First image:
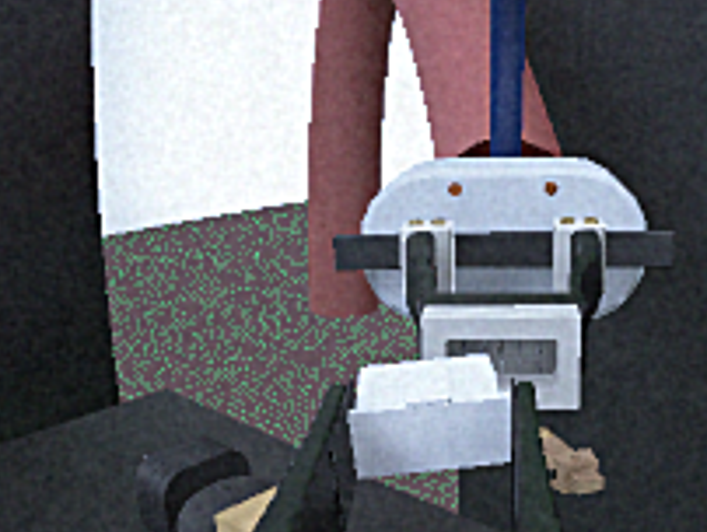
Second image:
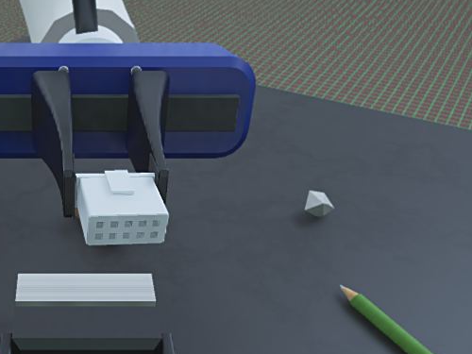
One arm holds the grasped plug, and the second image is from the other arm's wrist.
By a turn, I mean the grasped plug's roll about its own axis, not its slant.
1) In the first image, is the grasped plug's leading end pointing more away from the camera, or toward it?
Away
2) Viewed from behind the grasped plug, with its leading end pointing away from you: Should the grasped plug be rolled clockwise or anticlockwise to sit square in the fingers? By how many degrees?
Clockwise, 3°
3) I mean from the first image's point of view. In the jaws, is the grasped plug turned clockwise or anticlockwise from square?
Anticlockwise
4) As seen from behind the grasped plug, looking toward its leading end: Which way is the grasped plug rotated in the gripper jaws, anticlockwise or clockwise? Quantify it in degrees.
Anticlockwise, 3°
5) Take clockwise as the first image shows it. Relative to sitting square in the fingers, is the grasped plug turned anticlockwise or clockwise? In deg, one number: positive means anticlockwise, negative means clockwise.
3
